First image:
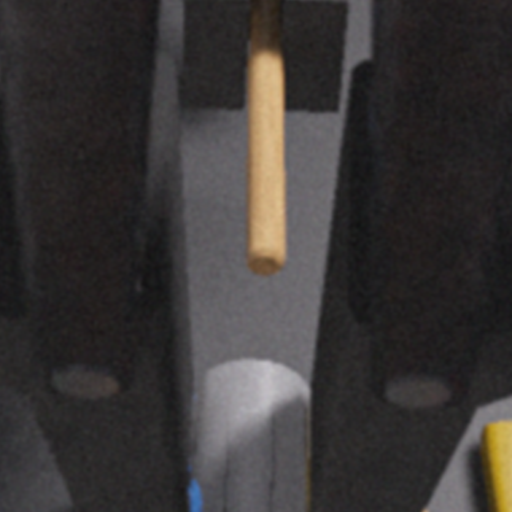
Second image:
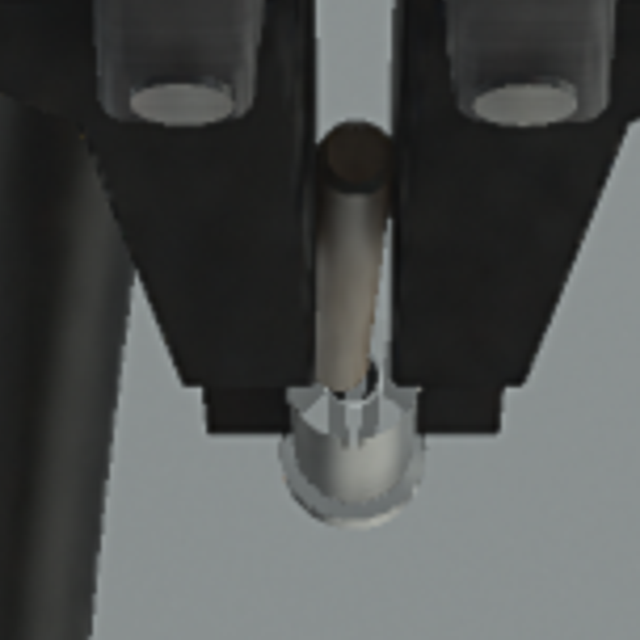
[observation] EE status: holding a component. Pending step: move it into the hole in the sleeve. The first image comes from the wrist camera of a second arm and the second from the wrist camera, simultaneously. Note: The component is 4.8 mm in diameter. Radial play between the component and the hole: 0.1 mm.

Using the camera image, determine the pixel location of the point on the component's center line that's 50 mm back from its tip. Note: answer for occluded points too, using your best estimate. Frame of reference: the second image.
[351, 213]
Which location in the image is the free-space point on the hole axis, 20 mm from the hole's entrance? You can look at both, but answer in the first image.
[256, 259]
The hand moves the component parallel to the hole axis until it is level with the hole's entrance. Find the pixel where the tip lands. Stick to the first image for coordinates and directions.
[261, 426]
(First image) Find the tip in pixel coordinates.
[265, 265]
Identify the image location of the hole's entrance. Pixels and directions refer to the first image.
[251, 394]
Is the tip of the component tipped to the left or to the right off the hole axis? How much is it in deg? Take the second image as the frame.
left, 1°
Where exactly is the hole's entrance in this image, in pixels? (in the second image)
[353, 375]
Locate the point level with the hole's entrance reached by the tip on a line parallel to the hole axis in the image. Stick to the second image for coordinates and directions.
[341, 438]
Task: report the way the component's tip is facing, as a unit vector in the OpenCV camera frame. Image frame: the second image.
[-0.08, 0.22, 0.97]
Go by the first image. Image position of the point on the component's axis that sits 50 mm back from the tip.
[265, 33]
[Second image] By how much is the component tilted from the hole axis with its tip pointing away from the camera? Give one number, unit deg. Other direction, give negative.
5
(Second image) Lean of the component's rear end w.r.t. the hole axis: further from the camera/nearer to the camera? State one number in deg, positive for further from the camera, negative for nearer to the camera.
-5
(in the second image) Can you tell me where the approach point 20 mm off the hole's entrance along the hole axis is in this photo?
[353, 312]
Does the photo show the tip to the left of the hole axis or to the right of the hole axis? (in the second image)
left
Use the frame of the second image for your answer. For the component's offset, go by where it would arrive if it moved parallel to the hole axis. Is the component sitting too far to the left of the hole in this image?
Yes
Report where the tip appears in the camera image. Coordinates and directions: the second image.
[339, 365]
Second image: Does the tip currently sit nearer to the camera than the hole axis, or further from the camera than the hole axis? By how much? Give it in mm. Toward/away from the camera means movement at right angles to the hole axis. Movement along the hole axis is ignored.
nearer, 6.2 mm
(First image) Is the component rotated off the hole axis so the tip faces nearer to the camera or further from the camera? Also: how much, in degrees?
nearer, 5°
